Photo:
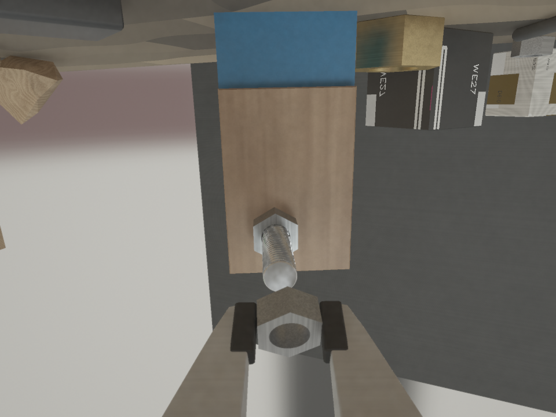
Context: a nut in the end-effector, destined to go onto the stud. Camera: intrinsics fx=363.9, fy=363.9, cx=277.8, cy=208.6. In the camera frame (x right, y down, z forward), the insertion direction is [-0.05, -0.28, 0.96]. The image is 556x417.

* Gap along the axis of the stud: 7.0 mm
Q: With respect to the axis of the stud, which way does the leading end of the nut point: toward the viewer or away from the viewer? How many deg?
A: Toward, 19°
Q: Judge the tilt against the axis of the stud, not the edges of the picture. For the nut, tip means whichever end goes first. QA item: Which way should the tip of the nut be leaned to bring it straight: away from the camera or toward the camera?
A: The tip should be leaned 19° away from the camera.
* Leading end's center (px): (286, 309)
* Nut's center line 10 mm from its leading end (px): (289, 335)
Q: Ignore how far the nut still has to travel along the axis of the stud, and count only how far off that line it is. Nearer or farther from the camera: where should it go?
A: nearer
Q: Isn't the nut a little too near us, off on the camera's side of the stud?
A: No
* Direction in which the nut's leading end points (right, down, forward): [-0.06, -0.58, 0.81]
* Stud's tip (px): (280, 277)
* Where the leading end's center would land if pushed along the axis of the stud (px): (285, 297)
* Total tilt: 19°
